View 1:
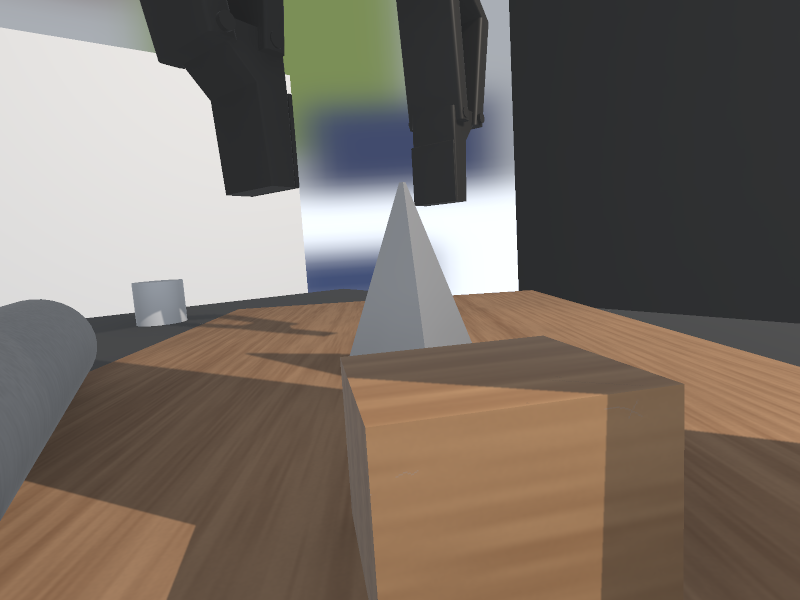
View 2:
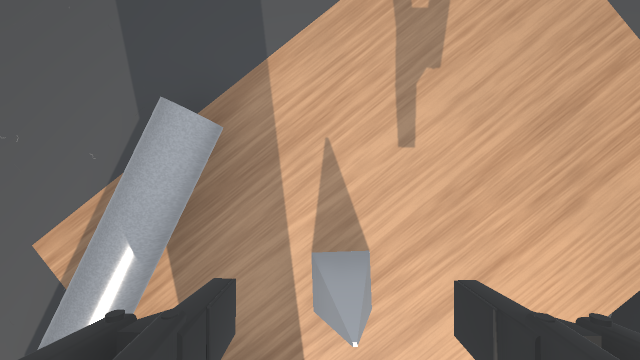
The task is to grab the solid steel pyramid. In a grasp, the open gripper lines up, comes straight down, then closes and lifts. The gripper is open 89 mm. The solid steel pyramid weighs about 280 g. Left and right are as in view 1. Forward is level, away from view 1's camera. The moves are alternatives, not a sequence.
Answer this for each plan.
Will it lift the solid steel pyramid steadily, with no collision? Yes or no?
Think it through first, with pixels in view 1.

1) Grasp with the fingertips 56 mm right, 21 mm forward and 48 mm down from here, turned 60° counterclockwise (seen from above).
Open fingertips: [458, 299] and [588, 319]
Their height above the table: 18 mm
Way in: clear.
Between the pads: nothing. They close 20 mm to the side of it.
Answer: No

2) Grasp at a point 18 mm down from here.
Open fingertips: [280, 251] and [436, 243]
Their height above the table: 48 mm
Way in: clear.
The fingers overlap it by 21 mm from their tips.
Width at the pads: 13 mm
Once gripped, the pads press on it about 15° from head-on.
Weight: about 280 g
Center of mass: [410, 321], 4 mm horizontally from the middle of where it's gripped
The pads can hold that.
Answer: Yes

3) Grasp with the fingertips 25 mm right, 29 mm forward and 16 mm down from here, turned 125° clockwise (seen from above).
Open fingertips: [402, 241] and [480, 234]
Their height above the table: 49 mm
Way in: clear.
Between the pads: nothing. They close 2 mm to the side of it.
Answer: No

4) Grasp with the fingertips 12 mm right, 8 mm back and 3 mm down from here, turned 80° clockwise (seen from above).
Open fingertips: [304, 213] and [526, 188]
Their height above the table: 63 mm
Way in: clear.
The fingers overlap it by 7 mm from their tips.
Width at the pads: 5 mm
Once gripped, the pads press on it about 15° from head-on.
Weight: about 280 g
Center of mass: [410, 321], 0 mm horizontally from the middle of where it's gripped
The pads can hold that.
Answer: Yes

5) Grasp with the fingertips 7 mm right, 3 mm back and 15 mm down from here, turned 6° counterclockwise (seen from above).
Open fingertips: [312, 238] and [443, 235]
Their height above the table: 51 mm
Way in: clear.
The fingers overlap it by 20 mm from their tips.
Width at the pads: 11 mm
Once gripped, the pads press on it about 15° from head-on.
Weight: about 280 g
Center of mass: [410, 321], 0 mm horizontally from the middle of where it's gripped
The pads can hold that.
Answer: Yes

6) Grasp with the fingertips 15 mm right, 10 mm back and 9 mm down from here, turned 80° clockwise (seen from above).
Open fingertips: [312, 228] and [538, 208]
Their height above the table: 56 mm
Way in: clear.
The fingers overlap it by 14 mm from their tips.
Width at the pads: 9 mm
Once gripped, the pads press on it about 15° from head-on.
Weight: about 280 g
Center of mass: [410, 321], 0 mm horizontally from the middle of where it's gripped
The pads can hold that.
Answer: Yes
